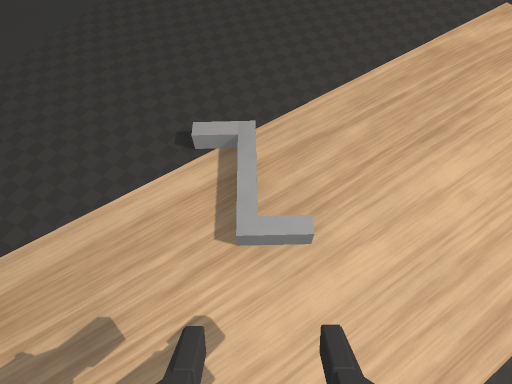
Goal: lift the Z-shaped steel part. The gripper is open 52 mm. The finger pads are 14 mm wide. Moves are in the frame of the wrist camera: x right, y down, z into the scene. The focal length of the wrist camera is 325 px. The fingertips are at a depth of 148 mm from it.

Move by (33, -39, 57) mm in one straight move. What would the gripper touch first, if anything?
Nothing

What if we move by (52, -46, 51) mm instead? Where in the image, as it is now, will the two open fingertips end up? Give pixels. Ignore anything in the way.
(303, 227) and (388, 225)

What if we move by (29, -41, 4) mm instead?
(268, 249) and (379, 247)

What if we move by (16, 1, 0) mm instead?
(240, 342) and (355, 341)

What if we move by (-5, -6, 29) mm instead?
(204, 305) and (300, 304)

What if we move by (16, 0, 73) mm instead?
(245, 291) and (322, 290)

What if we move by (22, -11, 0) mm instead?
(254, 315) and (369, 314)

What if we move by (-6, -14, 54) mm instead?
(208, 277) and (292, 275)
